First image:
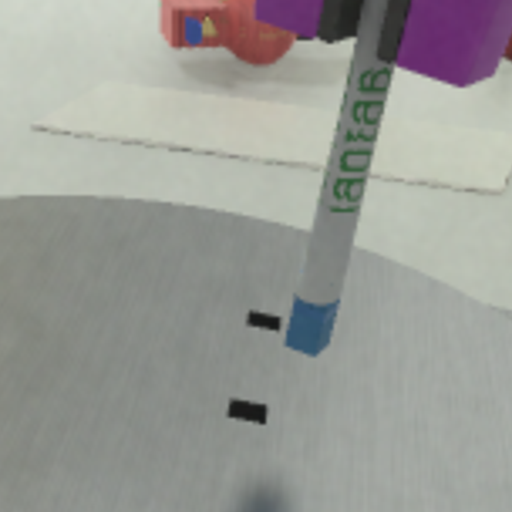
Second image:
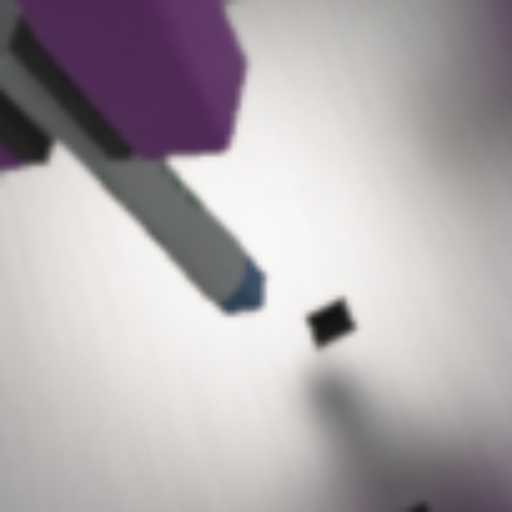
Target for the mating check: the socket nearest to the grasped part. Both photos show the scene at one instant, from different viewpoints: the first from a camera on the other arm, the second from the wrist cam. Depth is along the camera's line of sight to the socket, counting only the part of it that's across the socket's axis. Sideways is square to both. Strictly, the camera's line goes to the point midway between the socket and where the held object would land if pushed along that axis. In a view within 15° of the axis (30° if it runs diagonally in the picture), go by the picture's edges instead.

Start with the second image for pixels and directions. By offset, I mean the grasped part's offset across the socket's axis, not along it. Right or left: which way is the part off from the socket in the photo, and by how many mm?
Left, 4 mm
